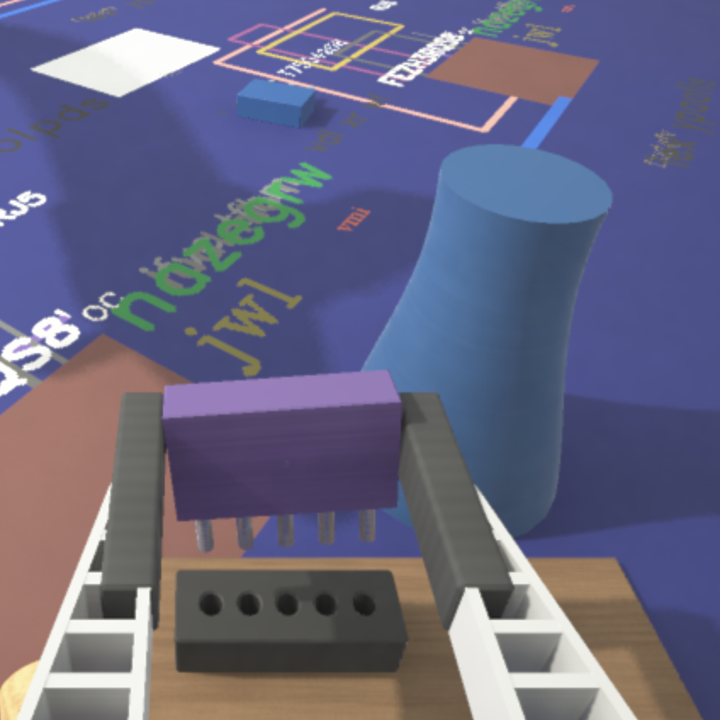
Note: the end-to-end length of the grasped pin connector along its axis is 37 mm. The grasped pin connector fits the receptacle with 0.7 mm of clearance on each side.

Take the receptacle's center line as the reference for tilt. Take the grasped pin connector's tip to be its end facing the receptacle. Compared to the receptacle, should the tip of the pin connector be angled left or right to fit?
Left.
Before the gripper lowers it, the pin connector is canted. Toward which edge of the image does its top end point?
Left
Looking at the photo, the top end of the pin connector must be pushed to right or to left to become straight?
right
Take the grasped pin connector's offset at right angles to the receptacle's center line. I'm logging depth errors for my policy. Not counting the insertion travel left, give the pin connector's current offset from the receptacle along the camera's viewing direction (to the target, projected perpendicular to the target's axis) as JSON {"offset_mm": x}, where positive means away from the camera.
{"offset_mm": 3.0}
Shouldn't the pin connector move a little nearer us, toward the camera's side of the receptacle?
Yes
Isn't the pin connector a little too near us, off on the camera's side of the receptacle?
No
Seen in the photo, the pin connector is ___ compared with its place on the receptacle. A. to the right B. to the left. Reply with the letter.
B
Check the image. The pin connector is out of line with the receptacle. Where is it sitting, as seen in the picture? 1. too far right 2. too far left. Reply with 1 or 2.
2
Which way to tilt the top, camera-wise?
Toward the camera.
